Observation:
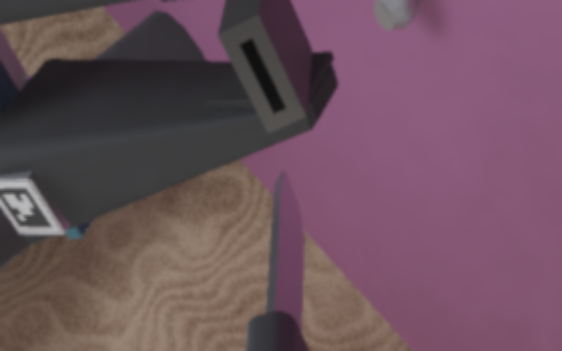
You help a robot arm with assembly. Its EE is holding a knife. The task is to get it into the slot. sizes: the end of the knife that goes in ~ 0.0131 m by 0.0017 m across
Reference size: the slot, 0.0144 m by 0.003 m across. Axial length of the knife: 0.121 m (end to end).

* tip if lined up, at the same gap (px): (257, 114)
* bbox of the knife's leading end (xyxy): [281, 170, 299, 207]
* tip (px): (290, 189)
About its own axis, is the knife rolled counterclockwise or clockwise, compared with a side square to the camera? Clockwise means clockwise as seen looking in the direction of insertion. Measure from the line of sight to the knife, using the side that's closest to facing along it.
counterclockwise
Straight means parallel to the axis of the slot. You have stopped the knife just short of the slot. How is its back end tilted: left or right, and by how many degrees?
Right, 2°
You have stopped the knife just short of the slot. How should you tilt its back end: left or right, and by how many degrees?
Left, 2°
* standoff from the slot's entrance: 14.8 mm
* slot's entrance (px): (263, 77)
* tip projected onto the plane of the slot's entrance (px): (294, 151)
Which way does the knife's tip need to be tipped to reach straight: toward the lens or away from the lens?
Away from the lens, by 2°.
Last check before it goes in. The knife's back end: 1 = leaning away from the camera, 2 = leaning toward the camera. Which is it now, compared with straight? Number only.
1
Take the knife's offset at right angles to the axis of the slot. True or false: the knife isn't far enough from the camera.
False
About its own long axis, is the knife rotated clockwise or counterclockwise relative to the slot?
clockwise
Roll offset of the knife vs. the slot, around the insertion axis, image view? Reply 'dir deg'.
cw 7
